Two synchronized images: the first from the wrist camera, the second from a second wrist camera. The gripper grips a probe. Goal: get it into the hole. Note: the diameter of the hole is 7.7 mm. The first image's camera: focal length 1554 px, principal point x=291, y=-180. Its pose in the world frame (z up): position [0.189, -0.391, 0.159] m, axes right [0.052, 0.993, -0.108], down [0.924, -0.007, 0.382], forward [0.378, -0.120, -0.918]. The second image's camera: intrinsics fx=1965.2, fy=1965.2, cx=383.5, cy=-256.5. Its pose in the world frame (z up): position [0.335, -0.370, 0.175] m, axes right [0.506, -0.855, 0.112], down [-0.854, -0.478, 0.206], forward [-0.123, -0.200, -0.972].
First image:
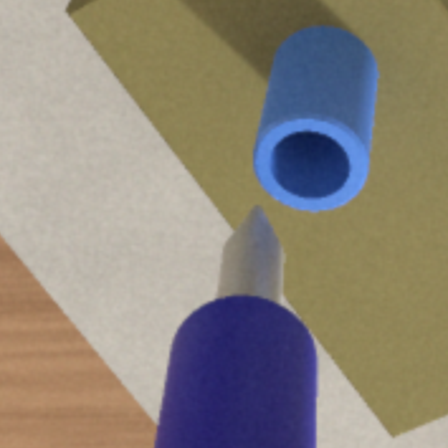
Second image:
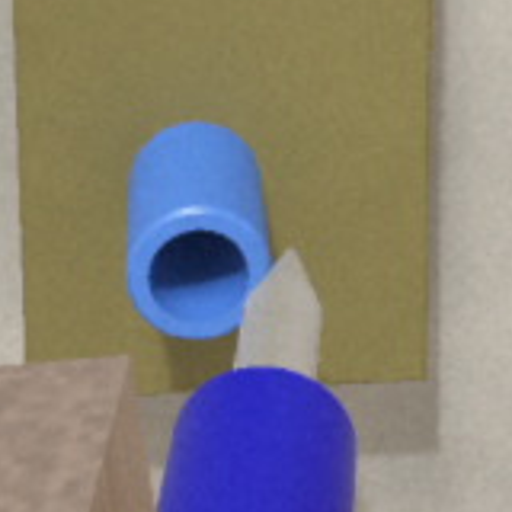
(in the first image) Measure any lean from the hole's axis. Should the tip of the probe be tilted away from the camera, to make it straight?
No

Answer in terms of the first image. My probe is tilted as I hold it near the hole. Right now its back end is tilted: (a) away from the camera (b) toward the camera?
b
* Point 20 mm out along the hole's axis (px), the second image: x=204, y=418

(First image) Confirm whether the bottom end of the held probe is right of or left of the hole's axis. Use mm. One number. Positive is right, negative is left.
-4.1

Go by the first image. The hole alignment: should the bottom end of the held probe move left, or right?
Right
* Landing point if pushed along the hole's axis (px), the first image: x=257, y=207

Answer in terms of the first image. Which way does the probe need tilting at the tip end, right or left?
Right
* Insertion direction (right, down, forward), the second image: [-0.11, -0.21, 0.97]
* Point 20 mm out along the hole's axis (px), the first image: x=286, y=307
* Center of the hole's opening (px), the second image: x=198, y=276
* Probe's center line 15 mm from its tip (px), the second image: x=275, y=366
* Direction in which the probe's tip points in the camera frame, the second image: [0.03, -0.27, 0.96]

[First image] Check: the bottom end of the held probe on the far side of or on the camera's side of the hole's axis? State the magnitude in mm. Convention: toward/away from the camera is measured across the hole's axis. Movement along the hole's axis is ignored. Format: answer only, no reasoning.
5.9 mm to the far side

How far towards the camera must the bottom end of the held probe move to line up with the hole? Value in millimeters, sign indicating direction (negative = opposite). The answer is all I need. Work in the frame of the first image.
5.9
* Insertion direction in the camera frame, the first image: [0.11, -0.38, 0.92]
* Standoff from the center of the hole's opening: 0.2 mm
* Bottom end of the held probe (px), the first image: x=257, y=208
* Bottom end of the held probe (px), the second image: x=291, y=253
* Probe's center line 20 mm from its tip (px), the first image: x=246, y=330
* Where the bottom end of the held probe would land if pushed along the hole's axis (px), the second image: x=290, y=252
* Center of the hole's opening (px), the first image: x=309, y=165
